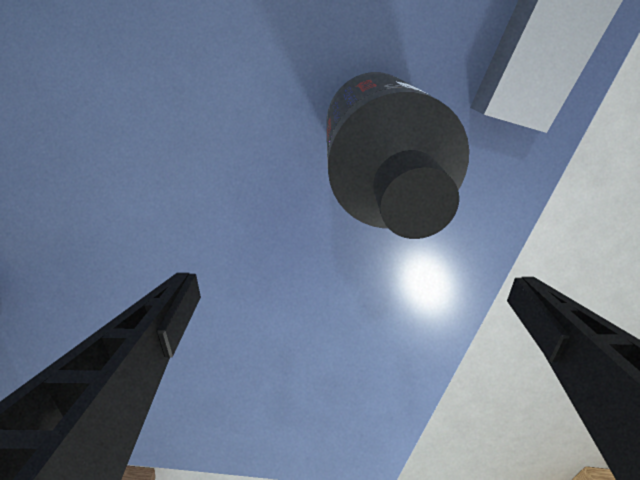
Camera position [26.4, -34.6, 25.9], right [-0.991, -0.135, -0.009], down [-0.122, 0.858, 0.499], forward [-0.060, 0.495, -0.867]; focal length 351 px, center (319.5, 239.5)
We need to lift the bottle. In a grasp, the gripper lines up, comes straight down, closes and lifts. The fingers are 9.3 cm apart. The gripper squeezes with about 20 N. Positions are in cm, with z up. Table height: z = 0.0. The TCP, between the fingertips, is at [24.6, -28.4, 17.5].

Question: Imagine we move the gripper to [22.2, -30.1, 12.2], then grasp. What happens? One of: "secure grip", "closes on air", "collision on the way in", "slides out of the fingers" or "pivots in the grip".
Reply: secure grip

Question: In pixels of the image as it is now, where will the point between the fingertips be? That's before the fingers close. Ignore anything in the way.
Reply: [409, 181]
